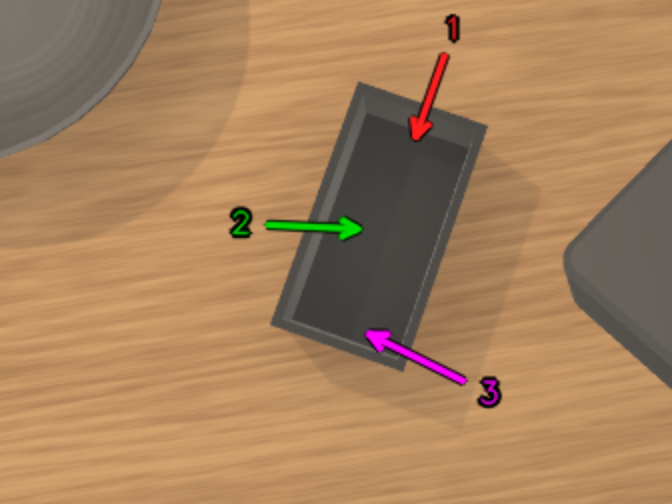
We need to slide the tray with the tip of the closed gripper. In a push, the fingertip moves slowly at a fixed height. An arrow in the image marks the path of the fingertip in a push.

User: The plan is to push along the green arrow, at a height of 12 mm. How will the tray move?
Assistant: It slides along with almost no turn.
